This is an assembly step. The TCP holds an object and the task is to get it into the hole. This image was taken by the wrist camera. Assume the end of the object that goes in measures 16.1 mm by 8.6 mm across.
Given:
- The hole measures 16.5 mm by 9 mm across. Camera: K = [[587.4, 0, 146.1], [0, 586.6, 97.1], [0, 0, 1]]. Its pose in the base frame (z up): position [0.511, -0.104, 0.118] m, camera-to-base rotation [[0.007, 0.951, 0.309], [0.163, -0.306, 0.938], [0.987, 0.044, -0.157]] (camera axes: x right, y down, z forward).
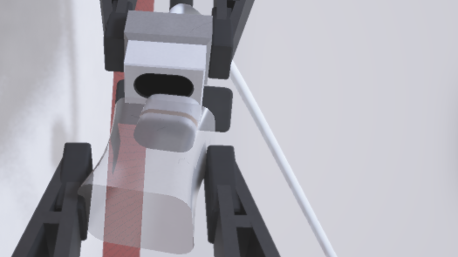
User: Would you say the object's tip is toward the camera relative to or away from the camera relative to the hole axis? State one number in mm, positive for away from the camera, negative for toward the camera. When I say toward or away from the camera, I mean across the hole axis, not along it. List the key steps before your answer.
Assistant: Leading end at (173, 106), hole at (163, 87)
Gap along the axis ≈ 7.7 mm
Pushed straight in, it lands at (175, 87)
Its miss has a component of 0.7 px toward the camera
Scale that way ≈ 2.58 px/mm
Offset = 0.7 / 2.58 = 0.3 mm
So: -0.3
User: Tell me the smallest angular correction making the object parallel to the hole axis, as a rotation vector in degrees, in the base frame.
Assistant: [-8, -4, 1]
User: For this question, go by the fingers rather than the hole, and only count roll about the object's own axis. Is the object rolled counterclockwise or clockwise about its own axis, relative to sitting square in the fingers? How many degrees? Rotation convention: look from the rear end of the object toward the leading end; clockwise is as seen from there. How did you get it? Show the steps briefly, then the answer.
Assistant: Across its leading end, its midline runs from (147, 103) to (200, 109)
Square in the fingers, that would run from (147, 101) to (200, 111)
So it's rolled about 6° counterclockwise
So: Counterclockwise, 6°
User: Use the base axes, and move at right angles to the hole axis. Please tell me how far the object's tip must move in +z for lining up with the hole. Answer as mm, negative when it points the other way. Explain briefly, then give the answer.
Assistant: Move right ≈ -3.5 mm, along [0.09, 0.10, 0.99]
Move away from the camera ≈ 0.3 mm, along [0.90, 0.41, -0.12]
z: -3.5 × 0.99 + 0.3 × -0.12 = -3.5 mm
So: -3.5
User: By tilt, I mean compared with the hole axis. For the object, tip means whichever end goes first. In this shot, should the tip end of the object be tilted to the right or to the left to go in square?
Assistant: It should be tilted to the left.
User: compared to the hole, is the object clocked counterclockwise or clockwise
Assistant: counterclockwise
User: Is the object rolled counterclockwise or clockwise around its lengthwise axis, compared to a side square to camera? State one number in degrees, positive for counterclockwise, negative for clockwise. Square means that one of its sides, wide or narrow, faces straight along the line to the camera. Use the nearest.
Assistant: 17
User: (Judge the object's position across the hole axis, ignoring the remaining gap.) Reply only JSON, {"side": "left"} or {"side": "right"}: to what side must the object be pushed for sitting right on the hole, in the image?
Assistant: {"side": "left"}
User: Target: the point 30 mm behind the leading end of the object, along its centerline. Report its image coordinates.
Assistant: (146, 189)
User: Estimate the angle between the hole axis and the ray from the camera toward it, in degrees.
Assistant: 42°
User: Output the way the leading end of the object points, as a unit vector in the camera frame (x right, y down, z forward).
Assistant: [0.25, -0.66, 0.71]
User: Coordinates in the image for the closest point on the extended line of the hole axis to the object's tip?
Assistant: (161, 105)
